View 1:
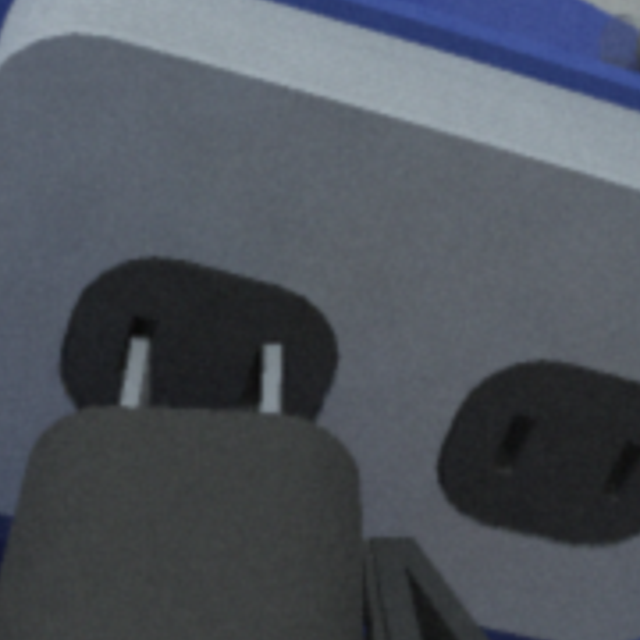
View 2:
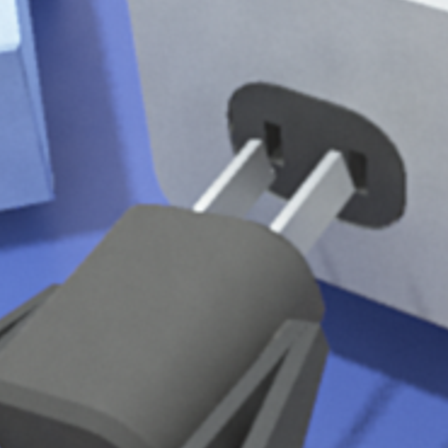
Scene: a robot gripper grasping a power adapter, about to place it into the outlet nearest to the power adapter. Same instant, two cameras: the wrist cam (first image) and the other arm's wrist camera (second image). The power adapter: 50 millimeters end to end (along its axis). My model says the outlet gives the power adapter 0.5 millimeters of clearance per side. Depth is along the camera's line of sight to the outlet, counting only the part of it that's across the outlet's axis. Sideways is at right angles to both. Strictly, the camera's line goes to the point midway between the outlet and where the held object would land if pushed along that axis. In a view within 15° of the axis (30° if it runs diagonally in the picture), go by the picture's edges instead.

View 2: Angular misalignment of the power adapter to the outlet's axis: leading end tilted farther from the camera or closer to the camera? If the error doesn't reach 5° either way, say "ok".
ok
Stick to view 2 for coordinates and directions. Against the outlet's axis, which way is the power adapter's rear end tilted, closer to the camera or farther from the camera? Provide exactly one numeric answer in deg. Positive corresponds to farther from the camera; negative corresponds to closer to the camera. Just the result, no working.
3.7
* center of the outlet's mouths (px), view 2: [315, 157]
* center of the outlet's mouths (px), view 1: [198, 364]
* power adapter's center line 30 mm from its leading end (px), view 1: [183, 573]
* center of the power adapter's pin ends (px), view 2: [304, 162]
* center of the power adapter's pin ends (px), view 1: [206, 366]
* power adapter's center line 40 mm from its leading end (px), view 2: [121, 391]
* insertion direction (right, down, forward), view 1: [0.03, -0.50, 0.87]
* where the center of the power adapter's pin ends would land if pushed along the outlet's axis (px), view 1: [207, 348]
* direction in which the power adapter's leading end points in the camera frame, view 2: [0.49, -0.62, 0.61]
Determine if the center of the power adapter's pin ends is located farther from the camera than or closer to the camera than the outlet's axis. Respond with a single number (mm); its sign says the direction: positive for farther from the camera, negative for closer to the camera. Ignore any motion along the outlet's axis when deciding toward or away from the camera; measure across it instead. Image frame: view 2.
-2.0
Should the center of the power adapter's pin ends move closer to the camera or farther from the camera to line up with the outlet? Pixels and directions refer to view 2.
farther
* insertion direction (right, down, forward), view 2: [0.46, -0.59, 0.66]
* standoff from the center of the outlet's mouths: 3.4 mm
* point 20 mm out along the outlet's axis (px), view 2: [237, 257]
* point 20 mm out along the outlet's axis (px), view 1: [194, 484]
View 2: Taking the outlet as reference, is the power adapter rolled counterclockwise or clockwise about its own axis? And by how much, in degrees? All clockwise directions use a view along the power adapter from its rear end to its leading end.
counterclockwise, 16.0°
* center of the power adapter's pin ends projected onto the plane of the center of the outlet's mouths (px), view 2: [316, 146]
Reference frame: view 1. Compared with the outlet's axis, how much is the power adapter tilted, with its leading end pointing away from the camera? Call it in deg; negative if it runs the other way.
-2.4
